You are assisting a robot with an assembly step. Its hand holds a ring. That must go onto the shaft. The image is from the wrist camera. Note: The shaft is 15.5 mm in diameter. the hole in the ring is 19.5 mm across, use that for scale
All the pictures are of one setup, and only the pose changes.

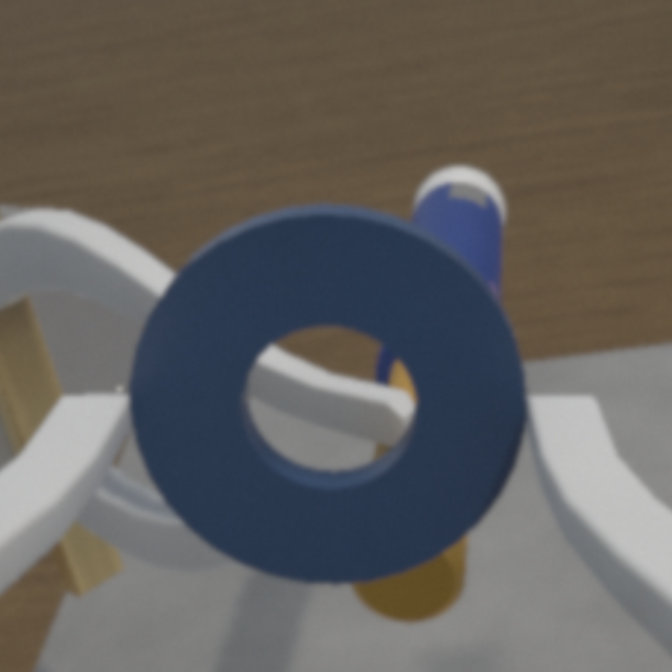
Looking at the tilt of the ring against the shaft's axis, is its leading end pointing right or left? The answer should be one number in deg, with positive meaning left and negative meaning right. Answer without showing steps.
3
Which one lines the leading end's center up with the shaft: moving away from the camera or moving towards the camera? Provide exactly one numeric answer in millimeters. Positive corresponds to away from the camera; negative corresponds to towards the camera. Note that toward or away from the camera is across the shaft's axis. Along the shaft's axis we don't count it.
28.2
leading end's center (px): [331, 393]
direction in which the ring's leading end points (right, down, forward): [-0.02, -0.35, 0.94]

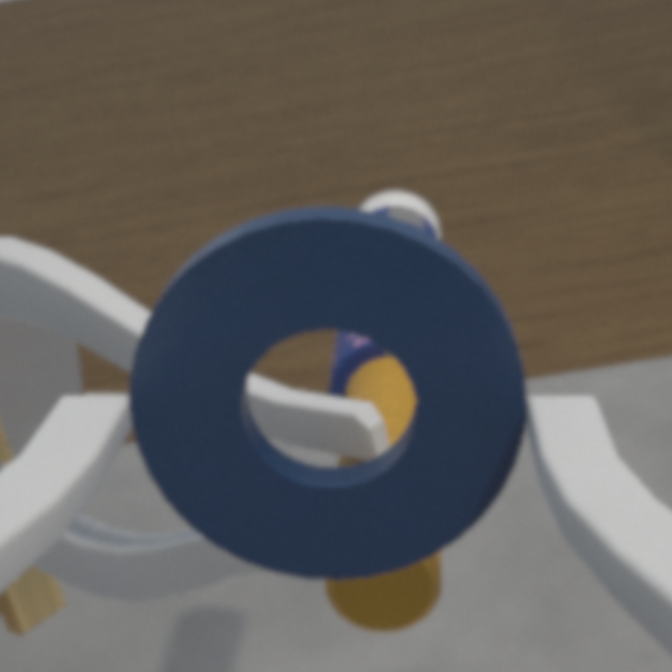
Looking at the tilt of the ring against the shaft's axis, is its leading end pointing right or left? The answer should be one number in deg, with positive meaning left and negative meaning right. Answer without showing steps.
0
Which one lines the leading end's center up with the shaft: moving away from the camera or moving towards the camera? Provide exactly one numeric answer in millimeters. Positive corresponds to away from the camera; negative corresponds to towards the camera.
30.6
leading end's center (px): [331, 392]
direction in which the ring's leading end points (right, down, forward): [-0.02, -0.40, 0.91]

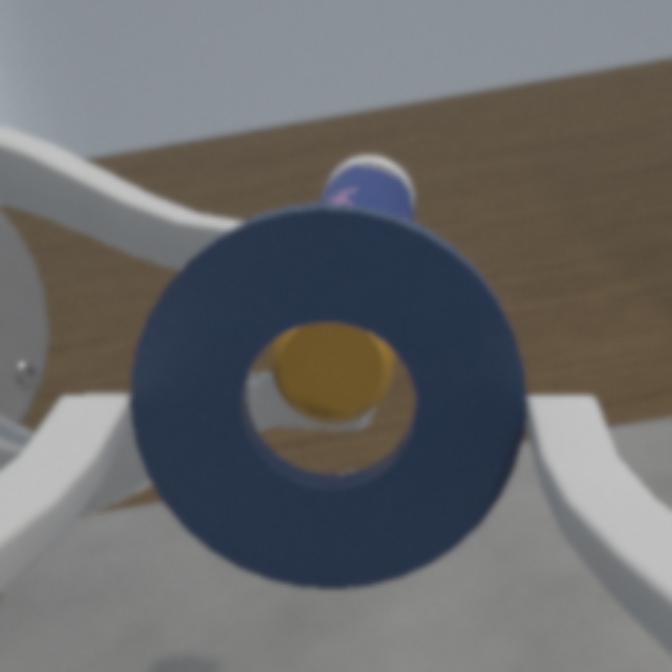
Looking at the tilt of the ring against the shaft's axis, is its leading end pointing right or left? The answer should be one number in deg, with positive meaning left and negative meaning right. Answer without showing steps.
0
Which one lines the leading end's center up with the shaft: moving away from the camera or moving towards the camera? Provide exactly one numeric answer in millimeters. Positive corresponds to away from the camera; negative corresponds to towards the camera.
0.2
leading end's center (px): [331, 394]
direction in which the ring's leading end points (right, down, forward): [-0.02, -0.27, 0.96]

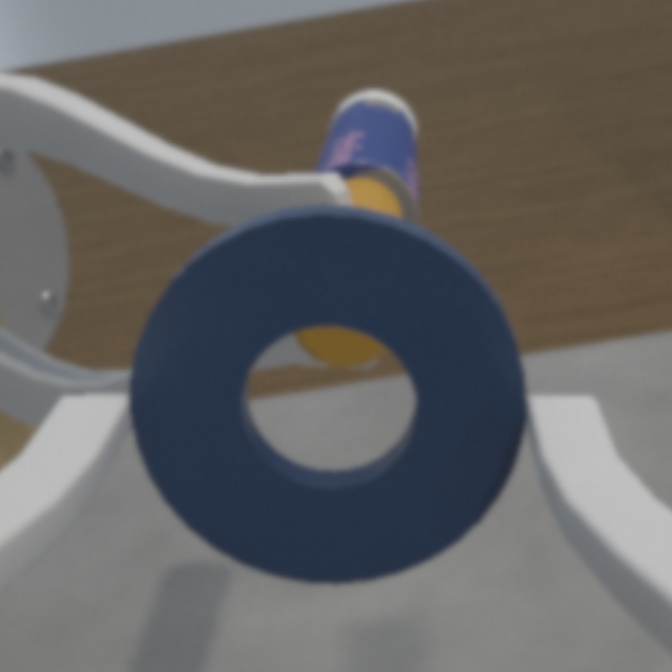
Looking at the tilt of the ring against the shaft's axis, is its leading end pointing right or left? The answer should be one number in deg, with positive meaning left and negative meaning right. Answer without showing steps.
0
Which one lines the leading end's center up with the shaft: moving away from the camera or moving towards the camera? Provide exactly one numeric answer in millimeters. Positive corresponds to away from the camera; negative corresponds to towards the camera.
0.2
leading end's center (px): [331, 393]
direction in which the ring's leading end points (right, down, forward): [-0.02, -0.35, 0.94]
